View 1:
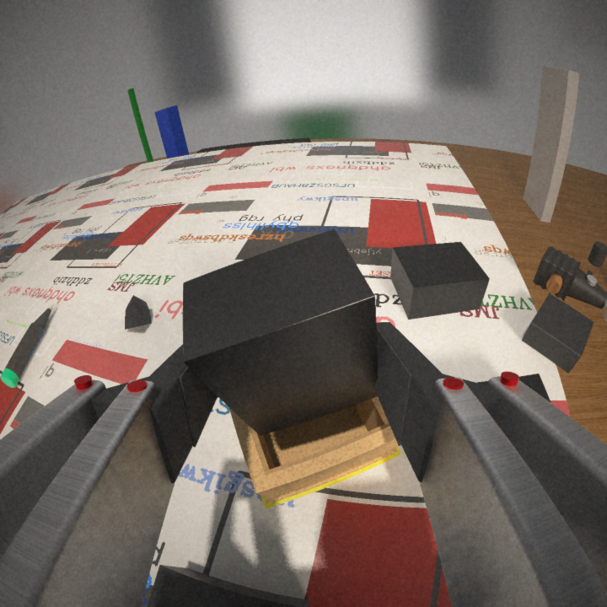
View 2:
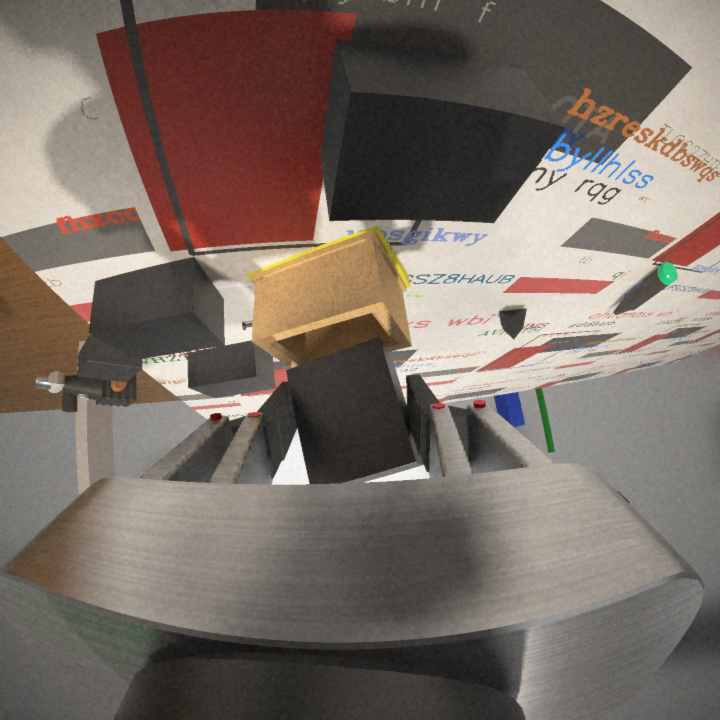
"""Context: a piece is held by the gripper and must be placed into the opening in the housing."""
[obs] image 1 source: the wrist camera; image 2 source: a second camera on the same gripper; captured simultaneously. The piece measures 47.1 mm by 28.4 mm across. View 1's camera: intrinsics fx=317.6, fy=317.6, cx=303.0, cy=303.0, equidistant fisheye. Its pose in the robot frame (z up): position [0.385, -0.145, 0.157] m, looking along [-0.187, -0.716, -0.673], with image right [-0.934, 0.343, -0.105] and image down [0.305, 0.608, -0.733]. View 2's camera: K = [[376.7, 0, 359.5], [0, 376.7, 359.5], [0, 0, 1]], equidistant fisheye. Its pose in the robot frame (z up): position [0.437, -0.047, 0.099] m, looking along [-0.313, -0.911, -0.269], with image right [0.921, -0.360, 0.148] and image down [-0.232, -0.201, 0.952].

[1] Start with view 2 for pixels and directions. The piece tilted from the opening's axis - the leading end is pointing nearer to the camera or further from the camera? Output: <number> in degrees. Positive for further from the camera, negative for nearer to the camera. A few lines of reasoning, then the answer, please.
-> If it were straight, the piece would be seen about 65° from end-on
It's seen about 68° from end-on
Its rear end leans 68 - 65 = 3° further from the camera, so its leading end points nearer to the camera
=> -3

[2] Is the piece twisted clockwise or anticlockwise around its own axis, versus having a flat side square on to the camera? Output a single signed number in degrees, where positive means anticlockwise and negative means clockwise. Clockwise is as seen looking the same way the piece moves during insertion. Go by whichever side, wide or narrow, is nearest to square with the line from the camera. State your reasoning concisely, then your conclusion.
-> Across its leading end, its midline runs from (298, 378) to (385, 347)
Square to the camera, that would run from (294, 374) to (387, 351)
So it's rolled about 14° anticlockwise
=> 14

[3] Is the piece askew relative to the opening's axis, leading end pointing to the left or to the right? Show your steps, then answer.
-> Leading end at (340, 363)
50 mm back along its center line: (366, 461)
If it were straight, that would be at (348, 464)
The difference has a component of 18.0 px to the right
At about 2.22 px/mm, that's 18.0 / 2.22 = 8.1 mm
Its rear end leans asin(8.1 / 50) = 9° that way, so its leading end points to the left
=> Left

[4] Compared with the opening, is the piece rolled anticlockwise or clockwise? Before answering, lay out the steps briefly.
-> Across its leading end, its midline runs from (298, 378) to (385, 347)
Matched to the opening, that would run from (300, 379) to (384, 345)
So it's rolled about 5° clockwise
=> Clockwise

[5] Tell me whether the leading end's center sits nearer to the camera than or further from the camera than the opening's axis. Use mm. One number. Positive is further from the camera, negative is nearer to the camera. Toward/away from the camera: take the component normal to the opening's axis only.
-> 9.5

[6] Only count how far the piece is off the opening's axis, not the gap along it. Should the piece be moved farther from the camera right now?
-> No

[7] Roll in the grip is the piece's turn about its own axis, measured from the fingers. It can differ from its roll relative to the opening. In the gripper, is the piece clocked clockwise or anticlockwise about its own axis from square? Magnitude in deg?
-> Anticlockwise, 14 deg

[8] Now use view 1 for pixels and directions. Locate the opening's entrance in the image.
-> (314, 413)

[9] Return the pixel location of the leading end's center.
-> (308, 386)

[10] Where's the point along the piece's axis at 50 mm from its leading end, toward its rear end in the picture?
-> (273, 307)

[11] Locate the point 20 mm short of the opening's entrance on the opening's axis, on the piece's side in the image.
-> (313, 395)

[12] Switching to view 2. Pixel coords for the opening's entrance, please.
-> (334, 343)

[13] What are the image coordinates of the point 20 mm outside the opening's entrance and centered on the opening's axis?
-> (337, 382)

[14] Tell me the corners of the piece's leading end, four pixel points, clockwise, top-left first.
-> (285, 370), (379, 336), (391, 356), (309, 385)

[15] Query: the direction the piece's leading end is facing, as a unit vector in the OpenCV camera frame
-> [-0.24, -0.89, 0.38]

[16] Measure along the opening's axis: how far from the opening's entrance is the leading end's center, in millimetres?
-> 5.9 mm

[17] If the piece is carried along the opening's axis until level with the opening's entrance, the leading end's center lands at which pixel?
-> (340, 352)

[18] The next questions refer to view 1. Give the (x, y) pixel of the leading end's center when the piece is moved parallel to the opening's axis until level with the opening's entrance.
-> (309, 391)

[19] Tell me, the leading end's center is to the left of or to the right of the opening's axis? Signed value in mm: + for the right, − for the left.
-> -1.5

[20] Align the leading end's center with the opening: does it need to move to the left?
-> No
